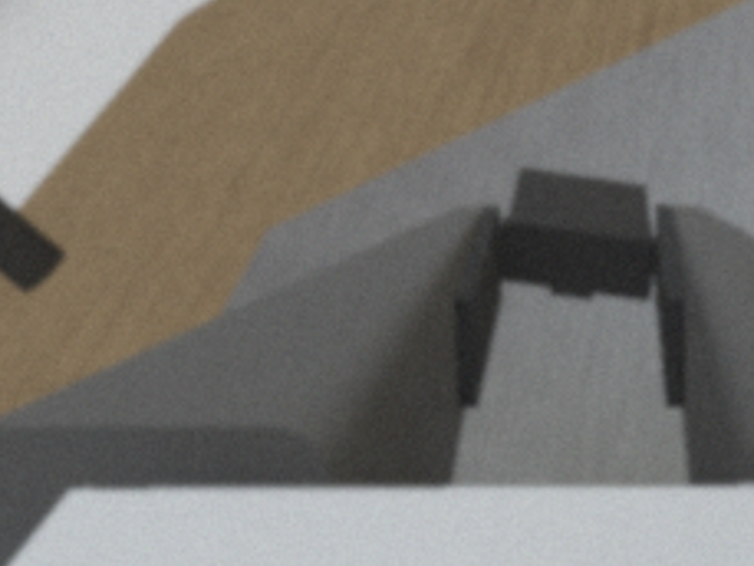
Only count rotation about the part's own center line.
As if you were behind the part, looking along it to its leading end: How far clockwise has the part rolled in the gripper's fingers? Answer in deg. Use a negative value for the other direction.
9

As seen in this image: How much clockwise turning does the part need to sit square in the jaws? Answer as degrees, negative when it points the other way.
-9

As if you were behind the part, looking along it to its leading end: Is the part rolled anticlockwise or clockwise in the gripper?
clockwise
